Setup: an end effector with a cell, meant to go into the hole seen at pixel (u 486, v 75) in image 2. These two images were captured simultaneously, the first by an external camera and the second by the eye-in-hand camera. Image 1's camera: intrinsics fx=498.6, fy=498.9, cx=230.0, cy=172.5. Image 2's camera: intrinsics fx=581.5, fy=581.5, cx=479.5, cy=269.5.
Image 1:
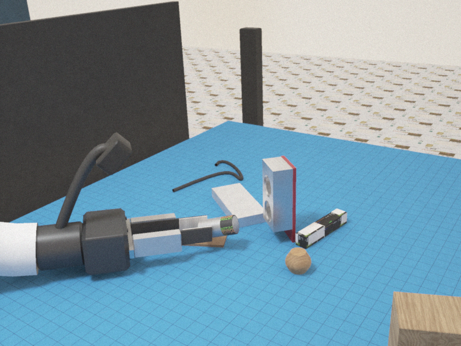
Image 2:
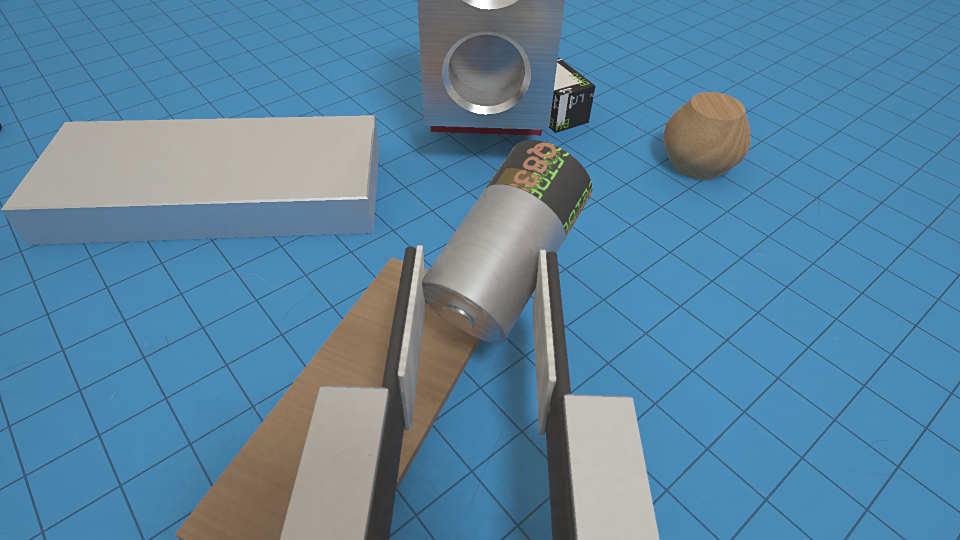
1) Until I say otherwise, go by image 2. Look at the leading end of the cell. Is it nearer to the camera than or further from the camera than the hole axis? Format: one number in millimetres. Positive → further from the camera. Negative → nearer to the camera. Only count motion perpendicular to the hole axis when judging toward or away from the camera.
3.6

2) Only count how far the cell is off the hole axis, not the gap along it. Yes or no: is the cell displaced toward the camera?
No

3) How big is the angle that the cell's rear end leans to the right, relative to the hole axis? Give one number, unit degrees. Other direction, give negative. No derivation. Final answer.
-30

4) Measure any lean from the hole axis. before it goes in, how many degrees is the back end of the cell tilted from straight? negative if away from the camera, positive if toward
-15°

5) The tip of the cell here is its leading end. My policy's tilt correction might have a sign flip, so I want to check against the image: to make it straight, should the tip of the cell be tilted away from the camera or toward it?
The tip should be tilted away from the camera.
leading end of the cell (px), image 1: (235, 224)
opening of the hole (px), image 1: (267, 211)
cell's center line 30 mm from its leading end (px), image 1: (215, 227)
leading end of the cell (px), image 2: (551, 173)
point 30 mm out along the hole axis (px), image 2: (484, 124)
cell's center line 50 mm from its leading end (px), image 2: (460, 314)
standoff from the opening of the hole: 51.1 mm
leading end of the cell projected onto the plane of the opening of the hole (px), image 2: (542, 82)
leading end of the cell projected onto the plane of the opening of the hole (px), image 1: (272, 218)

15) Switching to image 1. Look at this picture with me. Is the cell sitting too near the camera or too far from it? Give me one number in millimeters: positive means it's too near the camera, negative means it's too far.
+16.1 mm

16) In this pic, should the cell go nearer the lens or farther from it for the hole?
Farther
